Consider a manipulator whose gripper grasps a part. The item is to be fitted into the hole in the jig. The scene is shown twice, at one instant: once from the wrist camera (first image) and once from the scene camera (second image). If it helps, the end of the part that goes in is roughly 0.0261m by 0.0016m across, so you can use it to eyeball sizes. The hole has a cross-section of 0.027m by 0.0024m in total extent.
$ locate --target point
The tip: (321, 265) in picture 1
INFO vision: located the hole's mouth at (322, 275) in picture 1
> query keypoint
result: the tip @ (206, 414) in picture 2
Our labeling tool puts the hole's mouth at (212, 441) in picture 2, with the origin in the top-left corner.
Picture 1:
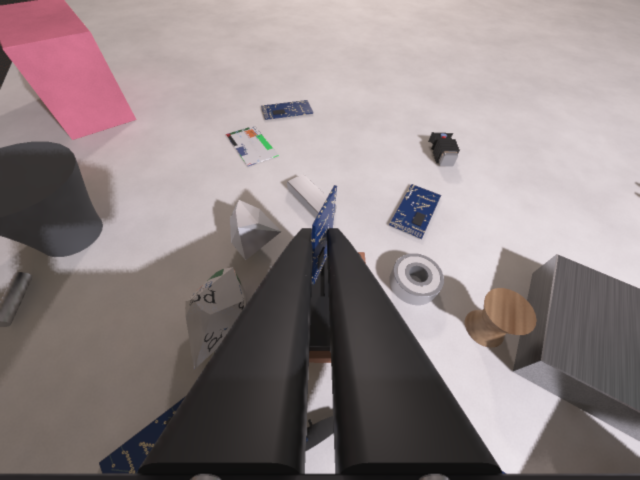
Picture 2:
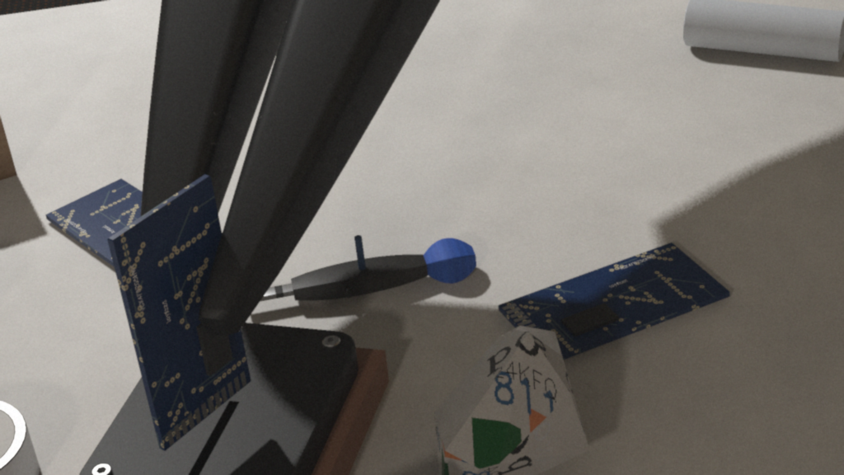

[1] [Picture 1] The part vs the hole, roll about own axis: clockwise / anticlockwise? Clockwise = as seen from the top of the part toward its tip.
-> Clockwise
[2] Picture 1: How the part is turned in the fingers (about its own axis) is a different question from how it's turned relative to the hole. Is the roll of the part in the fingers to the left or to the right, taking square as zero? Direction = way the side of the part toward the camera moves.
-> Left
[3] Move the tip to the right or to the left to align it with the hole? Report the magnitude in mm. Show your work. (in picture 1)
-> Tip at (321, 265), hole at (322, 275)
Gap along the axis ≈ 9.1 mm
Pushed straight in, it lands at (320, 273)
Its miss has a component of 1.8 px to the left
Scale that way ≈ 1.65 px/mm
Offset = 1.8 / 1.65 = 1.1 mm
Final answer: Right, 1.1 mm
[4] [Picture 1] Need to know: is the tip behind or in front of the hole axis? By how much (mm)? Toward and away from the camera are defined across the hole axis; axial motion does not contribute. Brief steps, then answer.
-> Picture 1: tip at (321, 265), hole at (322, 275)
Picture 2: tip at (206, 414), hole at (212, 441)
Let g be the gap along the axis, d the offset away from picture 1's camera, and s the offset to the right in picture 1
s ≈ -1.1 mm
In picture 1 it looks 5.7 mm out along the axis: 0.49 g + 0.87 d + 0.01 s = 5.7
In picture 2 it looks 5.8 mm out along the axis: 0.77 g - 0.54 d + 0.35 s = 5.8
Solving: g = 9.1 mm, d = 1.5 mm
Final answer: Behind, 1.5 mm
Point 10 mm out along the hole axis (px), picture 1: (323, 267)
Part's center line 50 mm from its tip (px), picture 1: (325, 207)
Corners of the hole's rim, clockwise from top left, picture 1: (320, 257), (324, 257), (324, 296), (320, 296)
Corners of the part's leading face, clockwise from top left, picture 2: (159, 449), (245, 379), (251, 381), (165, 451)
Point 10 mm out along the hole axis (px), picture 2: (204, 406)
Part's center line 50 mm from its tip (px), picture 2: (162, 216)
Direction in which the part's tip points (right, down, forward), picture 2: [0.09, 0.83, 0.55]
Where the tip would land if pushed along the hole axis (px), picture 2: (213, 446)
